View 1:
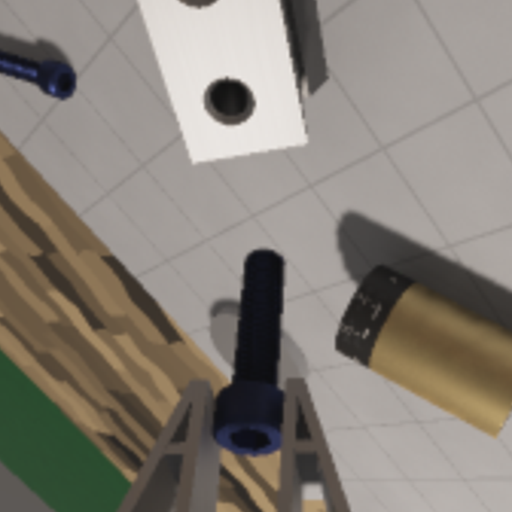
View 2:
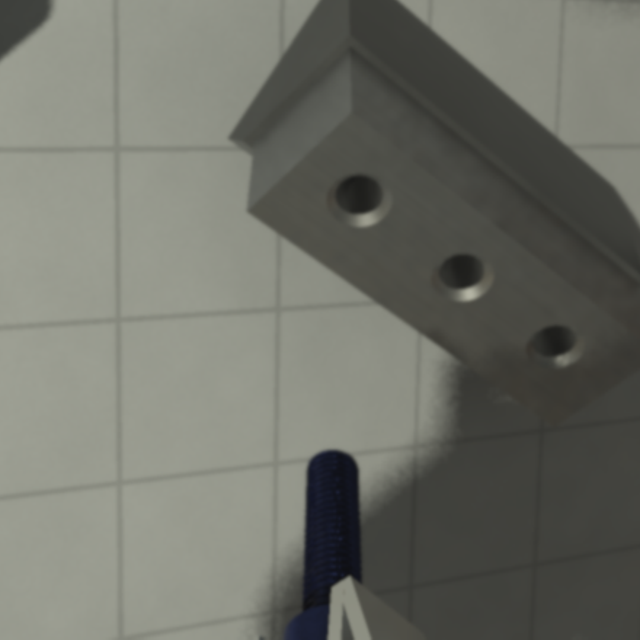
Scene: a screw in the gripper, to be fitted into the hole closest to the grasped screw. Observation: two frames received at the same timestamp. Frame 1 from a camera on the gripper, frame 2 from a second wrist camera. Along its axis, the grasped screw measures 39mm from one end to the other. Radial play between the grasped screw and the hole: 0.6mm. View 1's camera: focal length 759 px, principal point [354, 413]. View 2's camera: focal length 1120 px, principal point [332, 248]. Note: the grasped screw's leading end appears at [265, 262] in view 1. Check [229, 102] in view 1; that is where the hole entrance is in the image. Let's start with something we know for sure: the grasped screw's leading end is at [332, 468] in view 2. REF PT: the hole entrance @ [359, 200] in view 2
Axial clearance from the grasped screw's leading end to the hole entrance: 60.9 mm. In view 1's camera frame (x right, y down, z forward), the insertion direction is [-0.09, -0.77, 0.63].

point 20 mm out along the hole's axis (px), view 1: [228, 148]
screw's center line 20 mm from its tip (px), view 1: [258, 346]
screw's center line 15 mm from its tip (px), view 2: [332, 541]
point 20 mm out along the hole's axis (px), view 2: [361, 266]
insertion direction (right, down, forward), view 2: [0.00, -0.61, 0.79]
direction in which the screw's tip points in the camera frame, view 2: [0.00, -0.50, 0.86]
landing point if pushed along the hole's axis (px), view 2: [333, 224]
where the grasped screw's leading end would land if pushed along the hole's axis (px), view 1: [260, 96]
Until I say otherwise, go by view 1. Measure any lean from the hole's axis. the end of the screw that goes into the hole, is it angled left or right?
right
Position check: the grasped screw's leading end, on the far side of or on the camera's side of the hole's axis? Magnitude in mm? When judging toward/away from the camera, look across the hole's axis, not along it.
1.9 mm to the camera's side
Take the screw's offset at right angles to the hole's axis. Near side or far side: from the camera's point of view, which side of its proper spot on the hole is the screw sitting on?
Near side
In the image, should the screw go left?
Yes
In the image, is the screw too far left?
No
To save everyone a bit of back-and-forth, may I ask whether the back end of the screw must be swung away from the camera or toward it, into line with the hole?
Toward
